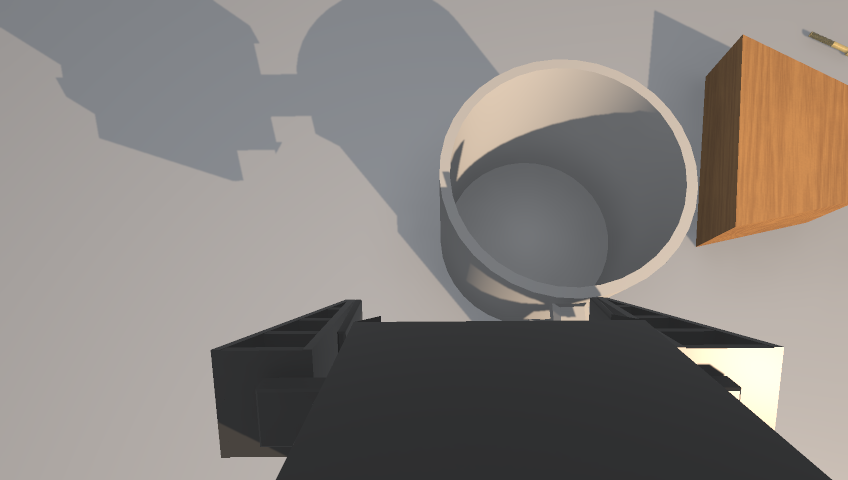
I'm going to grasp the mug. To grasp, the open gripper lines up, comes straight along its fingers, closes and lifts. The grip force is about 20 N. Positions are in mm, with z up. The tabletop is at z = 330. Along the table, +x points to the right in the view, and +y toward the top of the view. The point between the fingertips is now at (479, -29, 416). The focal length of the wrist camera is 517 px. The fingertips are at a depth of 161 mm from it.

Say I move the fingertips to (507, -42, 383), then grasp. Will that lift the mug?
Yes.

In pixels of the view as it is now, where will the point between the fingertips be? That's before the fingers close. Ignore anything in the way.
(546, 363)

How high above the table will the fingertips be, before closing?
53 mm
